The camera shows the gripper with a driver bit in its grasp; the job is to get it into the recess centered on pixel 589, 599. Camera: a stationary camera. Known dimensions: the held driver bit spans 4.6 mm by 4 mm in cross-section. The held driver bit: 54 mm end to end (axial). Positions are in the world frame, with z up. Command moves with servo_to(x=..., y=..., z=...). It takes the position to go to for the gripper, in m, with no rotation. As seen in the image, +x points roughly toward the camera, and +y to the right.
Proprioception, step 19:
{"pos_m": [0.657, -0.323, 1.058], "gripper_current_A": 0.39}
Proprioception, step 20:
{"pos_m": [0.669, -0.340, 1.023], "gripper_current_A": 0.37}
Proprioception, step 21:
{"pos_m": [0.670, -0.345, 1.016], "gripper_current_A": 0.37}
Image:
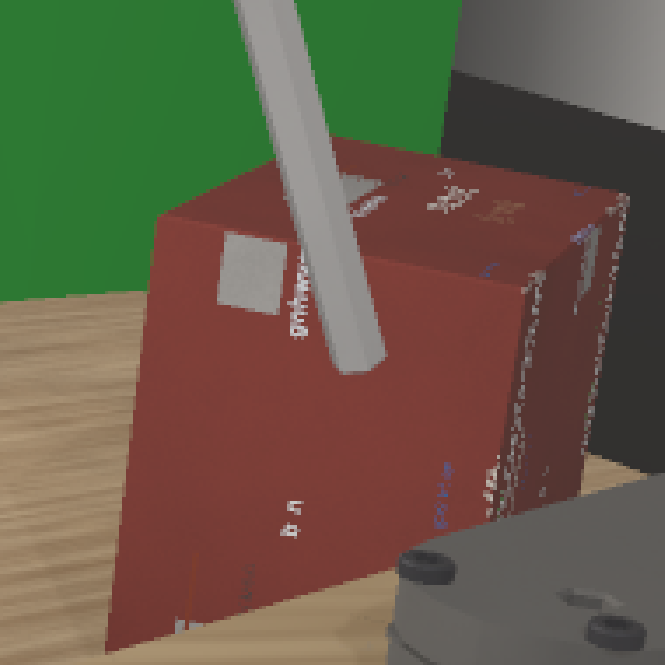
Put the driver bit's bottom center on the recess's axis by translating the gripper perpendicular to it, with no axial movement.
servo_to(x=0.672, y=-0.323, z=1.016)
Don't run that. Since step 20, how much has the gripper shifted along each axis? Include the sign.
[0.001, -0.005, -0.007]
